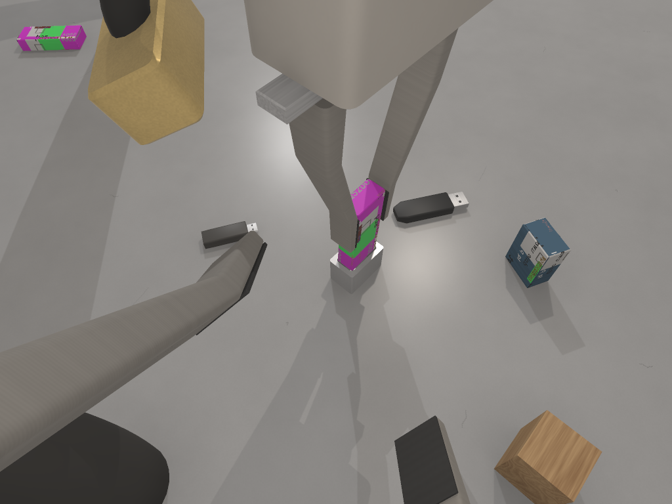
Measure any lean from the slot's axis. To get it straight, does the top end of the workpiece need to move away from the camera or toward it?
Away
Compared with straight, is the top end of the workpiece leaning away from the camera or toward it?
Toward
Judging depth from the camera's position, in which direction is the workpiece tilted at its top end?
Toward the camera's position
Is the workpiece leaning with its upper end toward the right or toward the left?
Its upper end is leaning toward the right.
